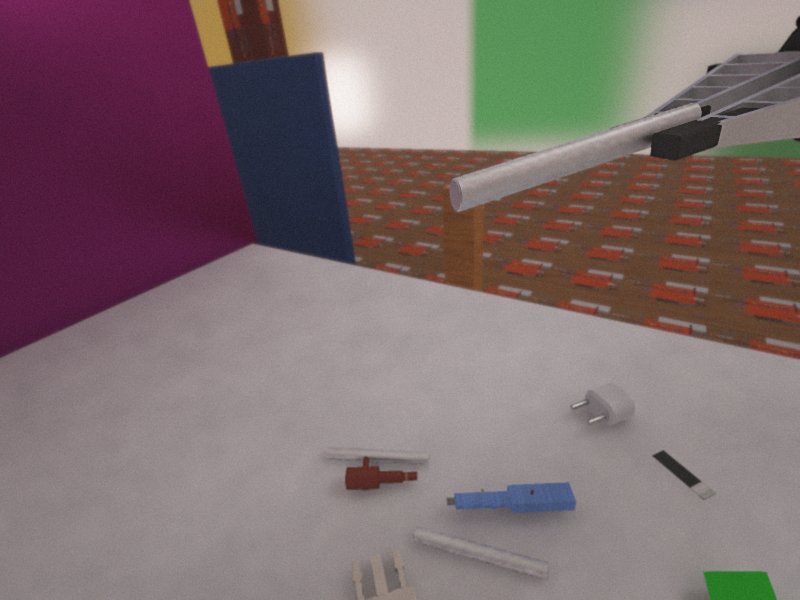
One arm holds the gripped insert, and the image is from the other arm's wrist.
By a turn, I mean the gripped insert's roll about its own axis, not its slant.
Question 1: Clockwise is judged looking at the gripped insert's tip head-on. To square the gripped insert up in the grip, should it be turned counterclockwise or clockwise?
Counterclockwise
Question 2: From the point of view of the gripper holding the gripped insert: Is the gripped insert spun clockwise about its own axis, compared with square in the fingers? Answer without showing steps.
No
